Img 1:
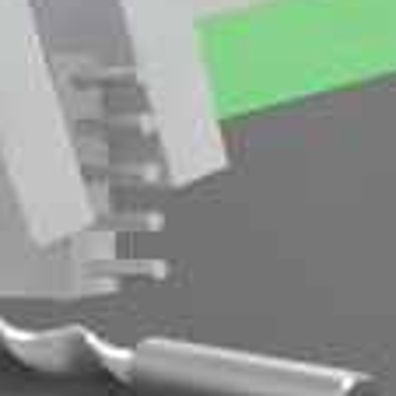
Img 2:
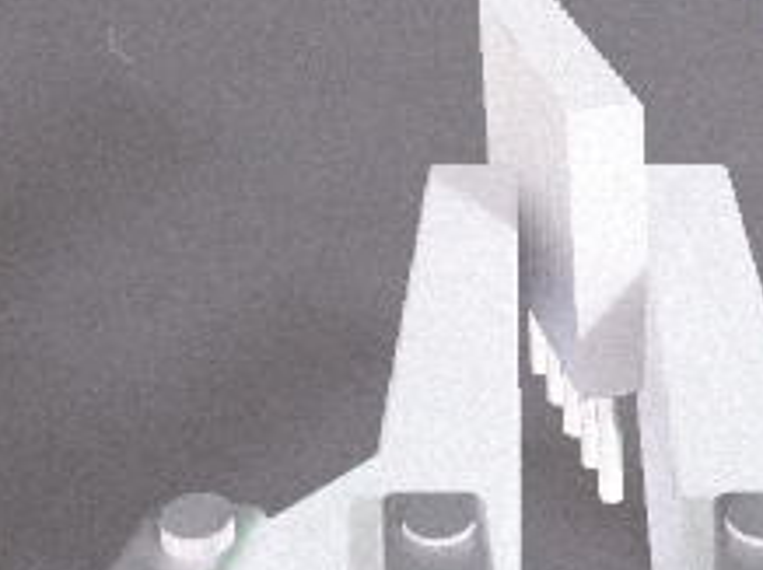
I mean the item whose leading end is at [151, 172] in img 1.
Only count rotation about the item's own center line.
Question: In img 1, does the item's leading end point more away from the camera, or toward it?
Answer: Toward

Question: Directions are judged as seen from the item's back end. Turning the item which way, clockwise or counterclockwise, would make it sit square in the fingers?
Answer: Clockwise

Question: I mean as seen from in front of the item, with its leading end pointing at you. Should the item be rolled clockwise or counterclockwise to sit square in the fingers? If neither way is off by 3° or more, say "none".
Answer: Counterclockwise

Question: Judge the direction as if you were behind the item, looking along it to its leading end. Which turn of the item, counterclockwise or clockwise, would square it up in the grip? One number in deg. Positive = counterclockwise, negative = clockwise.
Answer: -16
